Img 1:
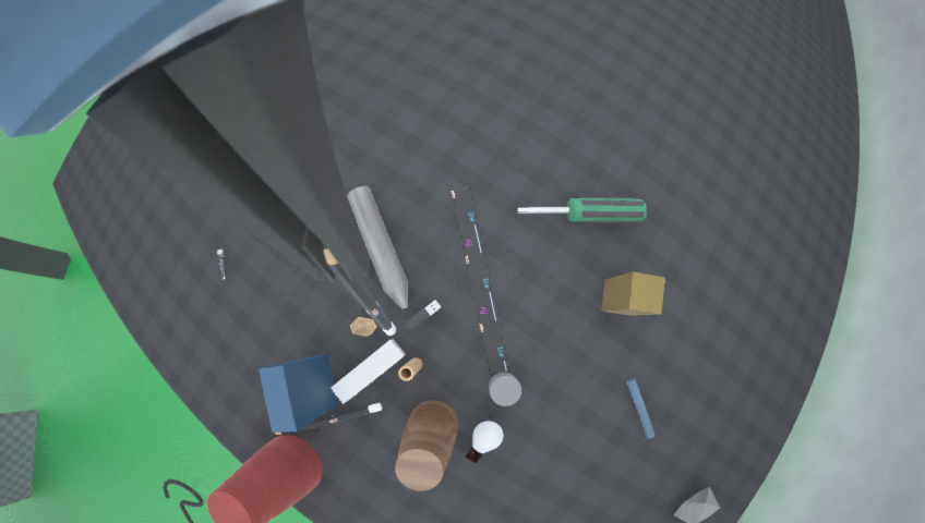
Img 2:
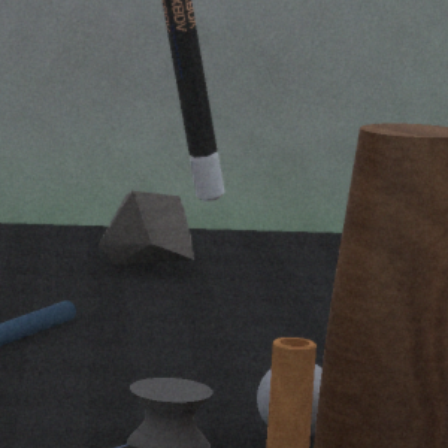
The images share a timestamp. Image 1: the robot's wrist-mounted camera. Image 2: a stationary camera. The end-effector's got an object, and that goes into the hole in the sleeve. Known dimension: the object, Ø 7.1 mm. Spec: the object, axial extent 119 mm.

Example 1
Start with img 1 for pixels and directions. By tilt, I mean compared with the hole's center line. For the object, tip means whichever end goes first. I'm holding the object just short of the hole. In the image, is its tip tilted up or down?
Down
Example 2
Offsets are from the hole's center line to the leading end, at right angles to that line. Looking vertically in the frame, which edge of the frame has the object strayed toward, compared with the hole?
The top edge
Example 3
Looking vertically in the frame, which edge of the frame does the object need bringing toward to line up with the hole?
The bottom edge
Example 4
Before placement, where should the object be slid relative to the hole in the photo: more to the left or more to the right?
It should be slid more to the right.
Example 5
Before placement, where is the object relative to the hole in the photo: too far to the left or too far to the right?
It's too far to the left.
